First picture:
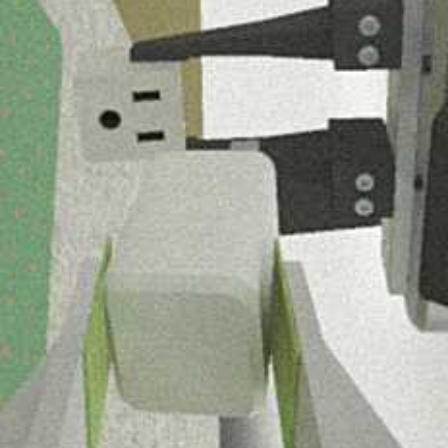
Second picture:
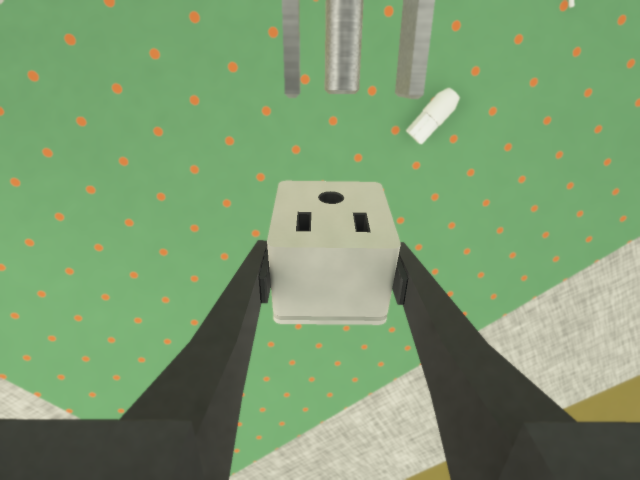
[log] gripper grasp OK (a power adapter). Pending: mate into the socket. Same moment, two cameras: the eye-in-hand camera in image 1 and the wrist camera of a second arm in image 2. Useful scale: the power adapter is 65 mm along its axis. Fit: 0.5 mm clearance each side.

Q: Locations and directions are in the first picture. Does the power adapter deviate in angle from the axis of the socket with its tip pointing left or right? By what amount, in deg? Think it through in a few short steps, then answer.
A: Tip at (226, 165)
50 mm back along its center line: (195, 299)
If it were straight, that would be at (247, 297)
The difference has a component of 51.9 px left
At about 5.36 px/mm, that's 51.9 / 5.36 = 9.7 mm
Its rear end leans asin(9.7 / 50) = 11° that way, so its tip points right
So: Right, 11 degrees

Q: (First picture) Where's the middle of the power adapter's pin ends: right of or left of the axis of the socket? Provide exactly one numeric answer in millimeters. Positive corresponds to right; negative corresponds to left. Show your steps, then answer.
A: Tip at (226, 165), socket at (130, 118)
Gap along the axis ≈ 31.1 mm
Pushed straight in, it lands at (217, 111)
Its miss has a component of 87.5 px right
Scale that way ≈ 3.53 px/mm
Offset = 87.5 / 3.53 = 24.8 mm
So: 24.8

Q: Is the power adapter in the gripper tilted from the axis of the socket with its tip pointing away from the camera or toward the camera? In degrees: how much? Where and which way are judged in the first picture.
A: Toward, 1 degree

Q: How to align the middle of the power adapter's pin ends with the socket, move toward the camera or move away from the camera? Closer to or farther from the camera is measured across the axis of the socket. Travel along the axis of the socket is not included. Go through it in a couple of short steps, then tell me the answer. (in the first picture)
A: The first picture: tip at (226, 165), socket at (130, 118)
The second picture: tip at (346, 95), socket at (331, 209)
Let g be the gap along the axis, d the offset away from the first picture's camera, and s the offset to the right in the first picture
s ≈ 24.8 mm
In the first picture it looks 9.6 mm out along the axis: 0.43 g + 0.89 d - 0.12 s = 9.6
In the second picture it looks 14.2 mm out along the axis: 0.86 g - 0.51 s = 14.2
Solving: g = 31.2 mm, d = -1.0 mm
So: Away

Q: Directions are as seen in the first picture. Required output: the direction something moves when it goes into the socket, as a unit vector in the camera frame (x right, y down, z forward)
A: [-0.01, -0.43, 0.90]

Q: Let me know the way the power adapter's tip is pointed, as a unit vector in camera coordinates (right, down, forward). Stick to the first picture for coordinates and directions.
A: [0.18, -0.45, 0.88]

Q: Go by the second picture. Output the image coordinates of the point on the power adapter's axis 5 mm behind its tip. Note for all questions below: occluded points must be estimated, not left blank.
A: (347, 49)

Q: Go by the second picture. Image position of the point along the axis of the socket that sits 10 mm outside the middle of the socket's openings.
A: (333, 169)

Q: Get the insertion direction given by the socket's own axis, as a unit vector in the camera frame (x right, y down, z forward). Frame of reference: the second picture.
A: [-0.02, 0.81, 0.58]

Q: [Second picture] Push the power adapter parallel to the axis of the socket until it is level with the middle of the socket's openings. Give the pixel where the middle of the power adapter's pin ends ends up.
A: (335, 282)
